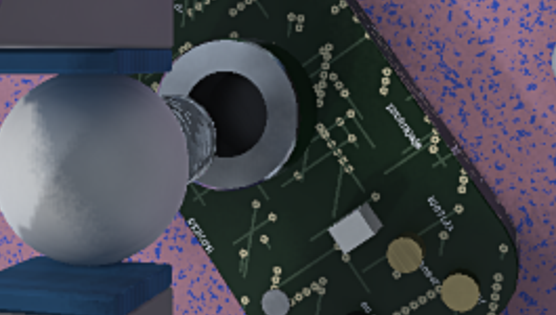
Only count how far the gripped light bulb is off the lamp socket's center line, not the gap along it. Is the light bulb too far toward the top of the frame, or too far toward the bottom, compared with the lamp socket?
Too far toward the bottom
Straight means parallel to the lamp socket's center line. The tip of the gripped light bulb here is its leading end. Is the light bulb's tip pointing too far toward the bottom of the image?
No
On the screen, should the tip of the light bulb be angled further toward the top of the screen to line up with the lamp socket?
No
